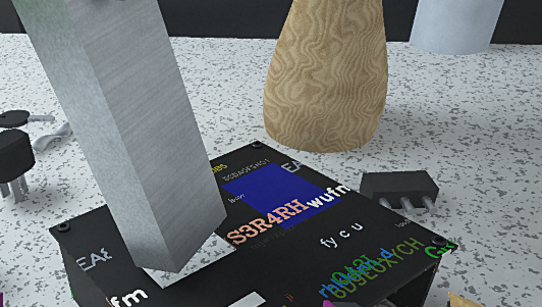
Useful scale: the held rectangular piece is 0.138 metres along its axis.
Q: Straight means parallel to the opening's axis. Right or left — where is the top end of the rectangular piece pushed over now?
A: It is pushed over to the left.

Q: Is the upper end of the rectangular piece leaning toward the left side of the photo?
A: Yes

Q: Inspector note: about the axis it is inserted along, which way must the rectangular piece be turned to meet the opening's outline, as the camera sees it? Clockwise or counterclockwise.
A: clockwise

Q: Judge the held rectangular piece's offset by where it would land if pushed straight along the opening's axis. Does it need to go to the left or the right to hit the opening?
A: right

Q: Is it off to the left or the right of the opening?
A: left

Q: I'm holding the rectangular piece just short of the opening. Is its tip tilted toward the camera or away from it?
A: Toward the camera.

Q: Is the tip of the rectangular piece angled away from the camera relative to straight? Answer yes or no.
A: no
